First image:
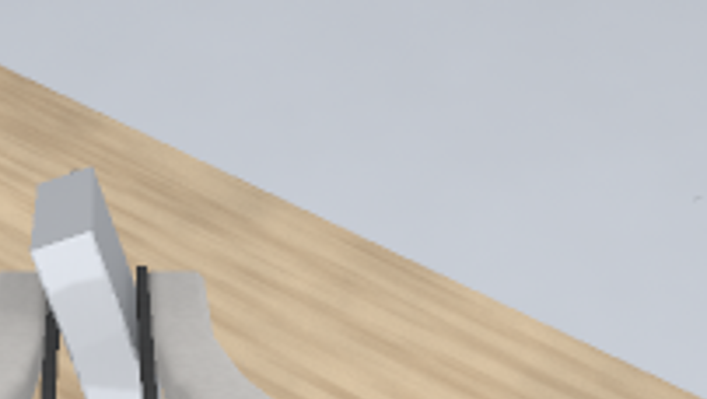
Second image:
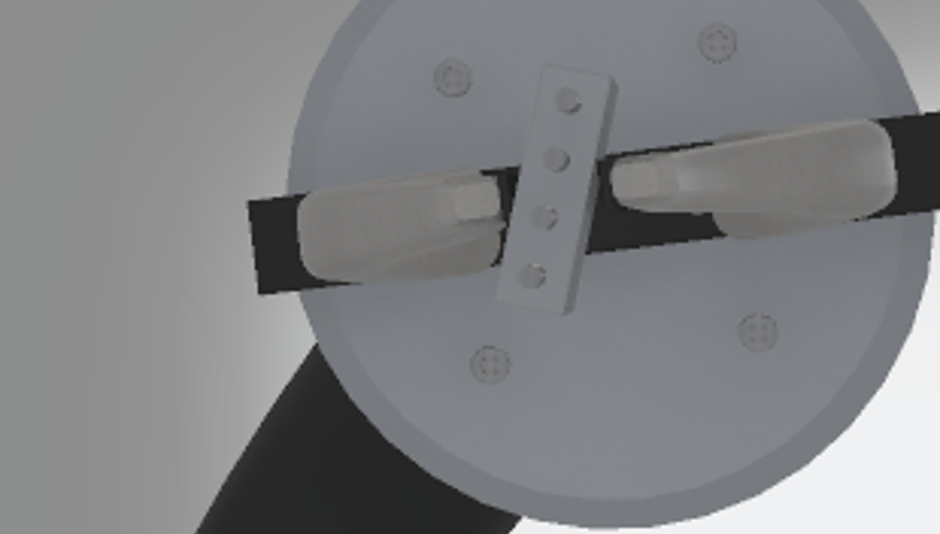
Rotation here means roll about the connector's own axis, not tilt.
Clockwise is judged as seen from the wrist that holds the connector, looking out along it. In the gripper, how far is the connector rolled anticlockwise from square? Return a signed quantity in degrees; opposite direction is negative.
19
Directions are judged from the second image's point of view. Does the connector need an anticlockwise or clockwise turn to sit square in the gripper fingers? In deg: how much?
Anticlockwise, 19°
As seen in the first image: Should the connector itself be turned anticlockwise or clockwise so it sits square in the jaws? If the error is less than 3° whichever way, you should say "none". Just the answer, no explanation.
Clockwise
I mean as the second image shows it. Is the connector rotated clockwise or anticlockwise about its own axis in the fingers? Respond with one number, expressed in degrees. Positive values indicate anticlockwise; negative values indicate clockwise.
-19
